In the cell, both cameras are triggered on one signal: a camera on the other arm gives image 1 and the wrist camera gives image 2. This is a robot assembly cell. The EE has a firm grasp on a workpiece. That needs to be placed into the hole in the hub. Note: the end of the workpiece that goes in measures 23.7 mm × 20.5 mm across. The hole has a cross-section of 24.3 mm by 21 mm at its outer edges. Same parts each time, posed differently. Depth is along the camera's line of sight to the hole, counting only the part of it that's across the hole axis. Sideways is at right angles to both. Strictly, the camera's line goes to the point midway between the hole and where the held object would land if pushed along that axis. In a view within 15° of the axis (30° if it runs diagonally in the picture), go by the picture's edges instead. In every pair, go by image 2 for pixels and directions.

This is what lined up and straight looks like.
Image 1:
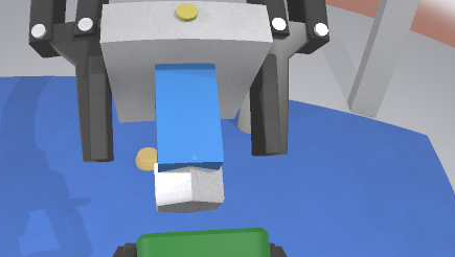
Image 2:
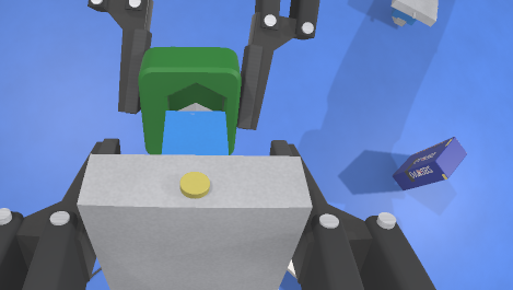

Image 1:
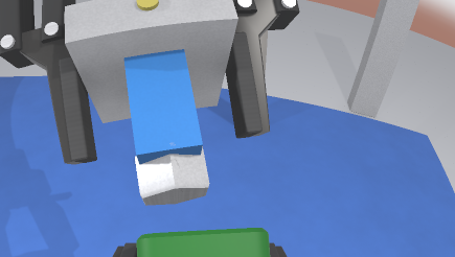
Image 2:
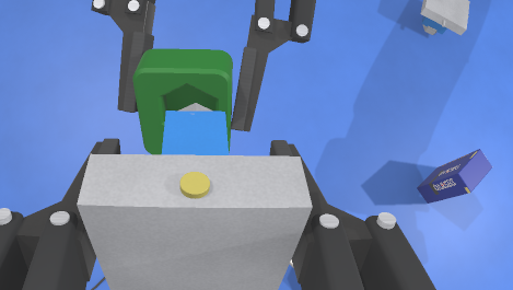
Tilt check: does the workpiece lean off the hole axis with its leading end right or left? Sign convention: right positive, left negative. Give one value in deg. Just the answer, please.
-6
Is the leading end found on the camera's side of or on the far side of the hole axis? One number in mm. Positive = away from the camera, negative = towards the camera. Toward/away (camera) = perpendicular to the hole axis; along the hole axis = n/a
-3
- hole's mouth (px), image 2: (188, 111)
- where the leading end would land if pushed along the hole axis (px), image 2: (199, 107)

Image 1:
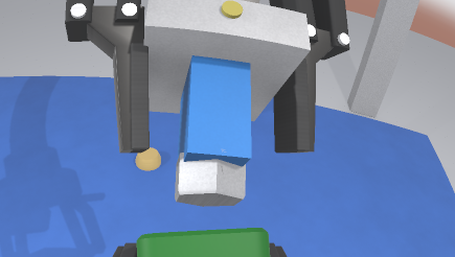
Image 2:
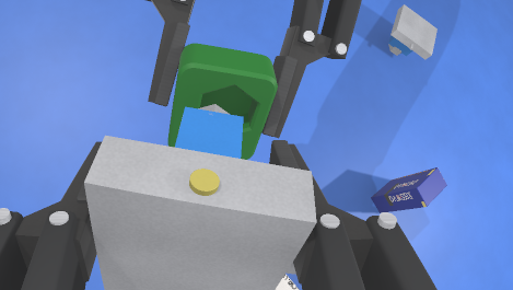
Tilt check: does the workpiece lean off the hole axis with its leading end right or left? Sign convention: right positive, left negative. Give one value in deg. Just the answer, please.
6
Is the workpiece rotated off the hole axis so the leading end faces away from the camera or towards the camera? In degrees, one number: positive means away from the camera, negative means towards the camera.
1
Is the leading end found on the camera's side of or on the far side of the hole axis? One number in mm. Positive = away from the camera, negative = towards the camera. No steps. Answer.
-2
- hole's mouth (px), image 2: (227, 112)
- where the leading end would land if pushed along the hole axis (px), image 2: (210, 109)

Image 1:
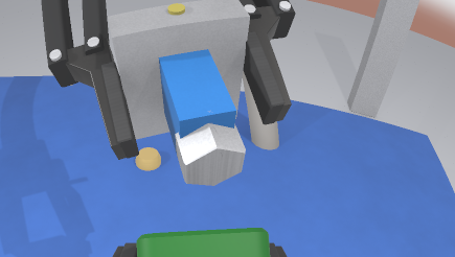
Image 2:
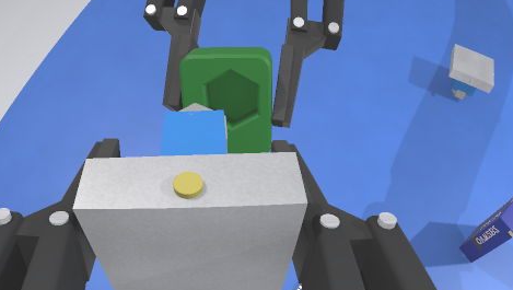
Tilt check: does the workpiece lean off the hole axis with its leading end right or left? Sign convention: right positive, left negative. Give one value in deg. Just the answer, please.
-16
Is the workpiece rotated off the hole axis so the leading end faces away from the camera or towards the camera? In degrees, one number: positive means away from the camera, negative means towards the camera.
-13
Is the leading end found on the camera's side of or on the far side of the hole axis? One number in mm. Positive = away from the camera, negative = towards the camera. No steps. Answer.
6
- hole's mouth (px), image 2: (231, 100)
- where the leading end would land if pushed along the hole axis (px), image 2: (207, 106)

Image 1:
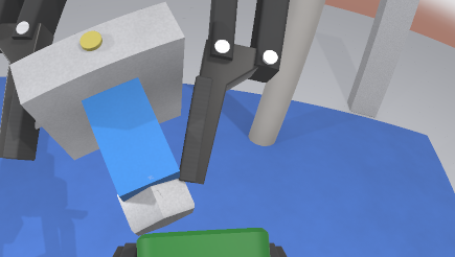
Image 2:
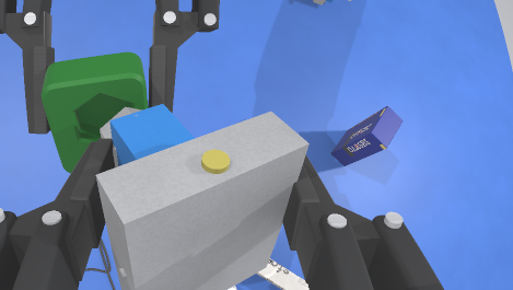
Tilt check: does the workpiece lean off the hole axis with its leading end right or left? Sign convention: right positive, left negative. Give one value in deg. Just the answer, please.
-20
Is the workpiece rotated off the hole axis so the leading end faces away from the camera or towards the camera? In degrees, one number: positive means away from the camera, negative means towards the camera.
2
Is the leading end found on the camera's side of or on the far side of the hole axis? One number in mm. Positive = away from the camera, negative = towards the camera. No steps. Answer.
1
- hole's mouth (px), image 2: (105, 122)
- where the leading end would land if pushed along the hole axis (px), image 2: (126, 123)

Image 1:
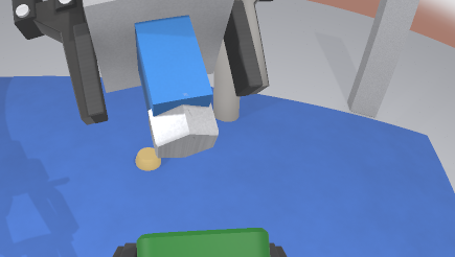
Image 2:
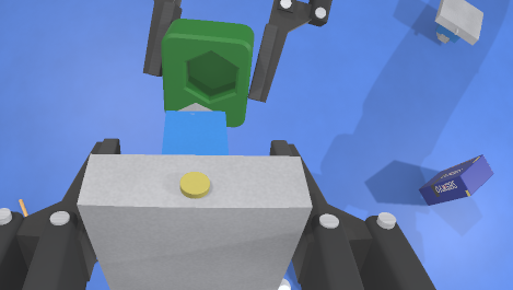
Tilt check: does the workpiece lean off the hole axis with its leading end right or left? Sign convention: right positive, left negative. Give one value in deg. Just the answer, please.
-10
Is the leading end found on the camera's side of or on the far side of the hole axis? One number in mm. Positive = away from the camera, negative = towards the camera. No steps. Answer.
2
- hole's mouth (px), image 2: (210, 78)
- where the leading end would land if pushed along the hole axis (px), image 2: (208, 82)
